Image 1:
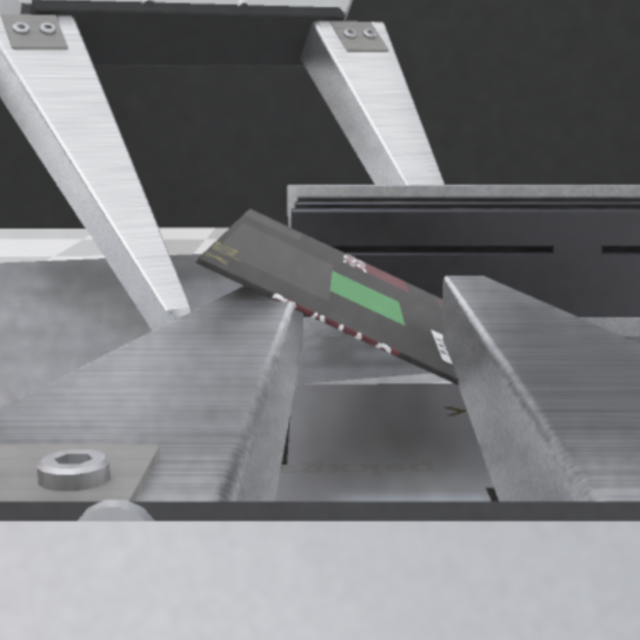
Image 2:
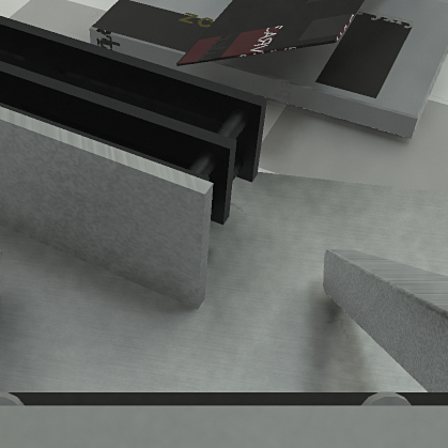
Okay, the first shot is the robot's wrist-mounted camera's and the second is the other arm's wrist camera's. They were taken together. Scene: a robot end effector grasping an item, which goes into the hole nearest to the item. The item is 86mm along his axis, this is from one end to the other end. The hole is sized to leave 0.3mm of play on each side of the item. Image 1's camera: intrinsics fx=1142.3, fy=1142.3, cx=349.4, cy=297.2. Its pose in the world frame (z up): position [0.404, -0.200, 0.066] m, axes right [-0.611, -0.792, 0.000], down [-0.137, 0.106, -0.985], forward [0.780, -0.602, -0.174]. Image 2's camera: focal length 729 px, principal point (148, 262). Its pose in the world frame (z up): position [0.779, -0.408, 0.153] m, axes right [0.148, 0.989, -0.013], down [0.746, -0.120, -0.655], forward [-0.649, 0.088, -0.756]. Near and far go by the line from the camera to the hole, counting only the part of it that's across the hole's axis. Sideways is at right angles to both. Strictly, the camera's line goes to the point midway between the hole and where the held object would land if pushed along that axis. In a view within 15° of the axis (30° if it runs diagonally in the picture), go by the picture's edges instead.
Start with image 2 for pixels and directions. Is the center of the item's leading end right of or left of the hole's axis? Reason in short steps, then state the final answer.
Tip at (249, 54), hole at (146, 89)
Gap along the axis ≈ 28.4 mm
Pushed straight in, it lands at (207, 106)
Its miss has a component of 56.7 px right
Scale that way ≈ 3.61 px/mm
Offset = 56.7 / 3.61 = 15.7 mm
=> right
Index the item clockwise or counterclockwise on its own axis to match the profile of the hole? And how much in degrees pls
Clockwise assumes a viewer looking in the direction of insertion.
counterclockwise, 25°
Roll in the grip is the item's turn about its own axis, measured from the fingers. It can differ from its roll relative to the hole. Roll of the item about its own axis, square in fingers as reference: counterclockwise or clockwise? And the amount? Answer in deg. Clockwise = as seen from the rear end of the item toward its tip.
clockwise, 25°
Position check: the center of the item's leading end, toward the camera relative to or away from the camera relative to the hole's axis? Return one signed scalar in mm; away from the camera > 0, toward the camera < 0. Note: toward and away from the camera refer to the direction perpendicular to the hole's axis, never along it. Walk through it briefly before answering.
Tip at (249, 54), hole at (146, 89)
Gap along the axis ≈ 28.4 mm
Pushed straight in, it lands at (207, 106)
Its miss has a component of 28.1 px toward the camera
Scale that way ≈ 2.62 px/mm
Offset = 28.1 / 2.62 = 10.7 mm
=> -10.7
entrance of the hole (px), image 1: (439, 250)
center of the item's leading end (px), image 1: (362, 263)
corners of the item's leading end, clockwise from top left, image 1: (256, 211), (469, 311), (467, 315), (254, 215)
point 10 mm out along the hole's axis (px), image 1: (443, 256)
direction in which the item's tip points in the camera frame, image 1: [0.00, -0.16, 0.99]
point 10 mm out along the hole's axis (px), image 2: (163, 71)
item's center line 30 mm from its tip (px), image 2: (288, 5)
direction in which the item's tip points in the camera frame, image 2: [-0.49, 0.68, -0.56]
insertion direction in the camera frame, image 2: [-0.49, 0.66, -0.57]
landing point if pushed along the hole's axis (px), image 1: (361, 246)
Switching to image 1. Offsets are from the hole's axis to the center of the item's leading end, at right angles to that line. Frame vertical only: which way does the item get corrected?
Toward the bottom
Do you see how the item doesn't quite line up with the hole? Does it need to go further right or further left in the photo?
It needs to go further right.
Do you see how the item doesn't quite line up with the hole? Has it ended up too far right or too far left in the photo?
It's ended up too far left.
